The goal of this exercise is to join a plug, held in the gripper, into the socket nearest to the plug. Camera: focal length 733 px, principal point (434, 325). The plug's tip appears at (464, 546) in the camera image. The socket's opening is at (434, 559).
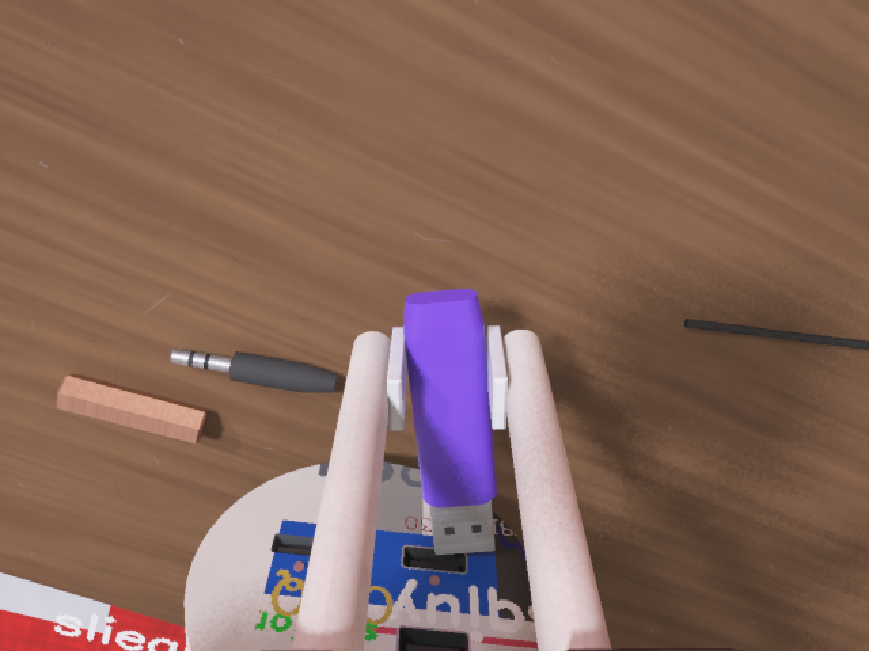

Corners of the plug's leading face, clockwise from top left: (435, 541), (494, 537), (495, 551), (435, 556)
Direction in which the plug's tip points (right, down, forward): [0.09, 0.93, 0.35]
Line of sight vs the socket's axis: 41.6°
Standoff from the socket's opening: 3.8 mm
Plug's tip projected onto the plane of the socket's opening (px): (461, 559)

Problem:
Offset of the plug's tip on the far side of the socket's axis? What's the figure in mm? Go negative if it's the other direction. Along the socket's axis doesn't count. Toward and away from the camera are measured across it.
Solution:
+1.6

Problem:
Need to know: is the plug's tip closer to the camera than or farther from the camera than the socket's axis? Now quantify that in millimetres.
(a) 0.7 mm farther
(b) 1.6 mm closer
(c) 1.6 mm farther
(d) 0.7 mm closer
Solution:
c

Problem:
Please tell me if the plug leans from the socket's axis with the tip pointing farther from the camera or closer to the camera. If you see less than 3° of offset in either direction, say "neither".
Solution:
Closer

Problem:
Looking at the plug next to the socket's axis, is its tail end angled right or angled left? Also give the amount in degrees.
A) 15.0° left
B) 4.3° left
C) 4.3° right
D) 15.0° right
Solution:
A

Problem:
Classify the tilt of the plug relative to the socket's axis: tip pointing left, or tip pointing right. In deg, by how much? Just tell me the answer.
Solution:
15.0° right
